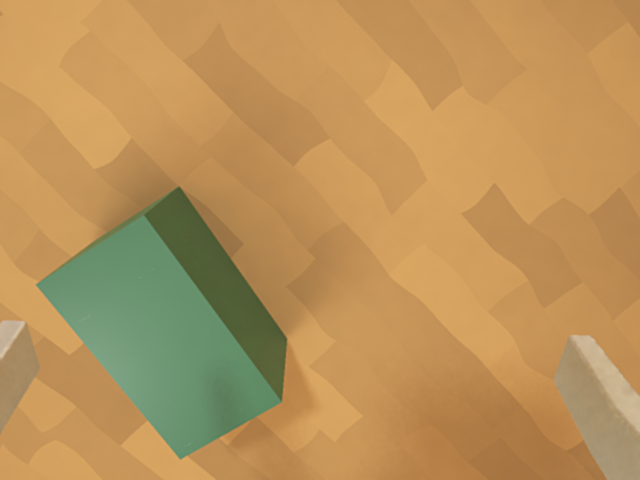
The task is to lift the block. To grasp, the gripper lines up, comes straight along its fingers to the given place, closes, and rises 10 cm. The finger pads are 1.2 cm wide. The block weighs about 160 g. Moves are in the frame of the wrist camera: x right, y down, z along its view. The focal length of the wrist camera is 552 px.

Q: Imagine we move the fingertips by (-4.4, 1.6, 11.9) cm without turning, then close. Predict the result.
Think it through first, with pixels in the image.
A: Open fingertips: (78, 329) and (323, 335)
Their height above the table: 1.9 cm
Way in: clear.
The fingers overlap it by 3.4 cm from their tips.
Width at the pads: 6.2 cm
Once gripped, the pads press on it about 15° from head-on.
Weight: about 160 g
Center of mass: (179, 315)
The pads can hold that.
Answer: It's held firmly, and lifts cleanly.

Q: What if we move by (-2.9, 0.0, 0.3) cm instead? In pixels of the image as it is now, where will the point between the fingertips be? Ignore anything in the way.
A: (149, 350)

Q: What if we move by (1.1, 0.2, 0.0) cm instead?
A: (362, 364)

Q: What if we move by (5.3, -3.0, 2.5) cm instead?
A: (534, 201)

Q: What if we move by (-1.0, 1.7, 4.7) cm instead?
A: (268, 382)

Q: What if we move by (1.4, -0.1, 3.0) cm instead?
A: (363, 322)

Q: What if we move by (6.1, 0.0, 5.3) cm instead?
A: (521, 314)

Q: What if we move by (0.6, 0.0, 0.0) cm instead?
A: (331, 352)
